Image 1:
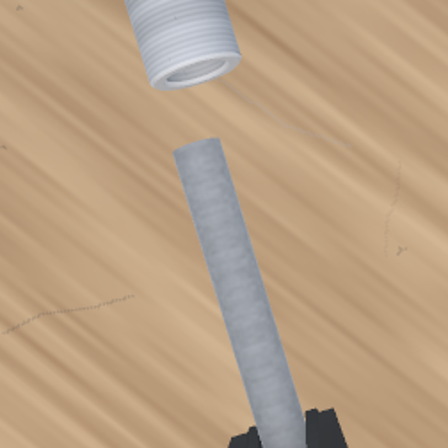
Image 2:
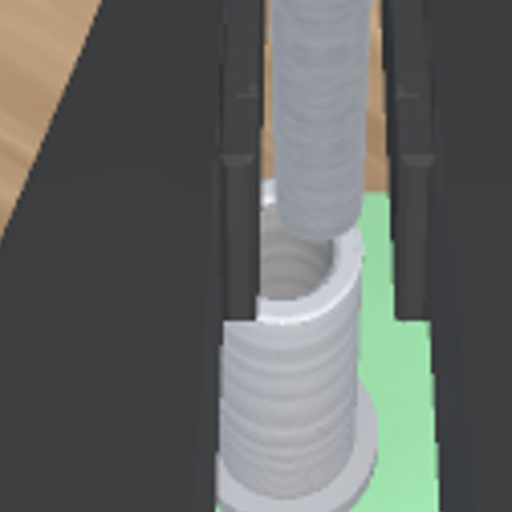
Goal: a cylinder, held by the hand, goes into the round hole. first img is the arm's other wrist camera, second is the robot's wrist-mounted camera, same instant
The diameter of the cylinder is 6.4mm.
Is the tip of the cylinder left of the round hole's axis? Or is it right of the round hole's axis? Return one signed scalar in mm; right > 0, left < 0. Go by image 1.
-2.8
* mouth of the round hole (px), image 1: (196, 74)
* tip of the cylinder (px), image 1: (196, 146)
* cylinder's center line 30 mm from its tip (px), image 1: (264, 371)
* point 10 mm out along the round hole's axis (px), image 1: (220, 151)
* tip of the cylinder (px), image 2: (318, 201)
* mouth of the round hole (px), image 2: (282, 246)
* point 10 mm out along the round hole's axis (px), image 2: (281, 182)
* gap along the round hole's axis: 8.6 mm
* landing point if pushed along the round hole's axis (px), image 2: (318, 255)
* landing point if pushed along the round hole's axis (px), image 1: (175, 79)
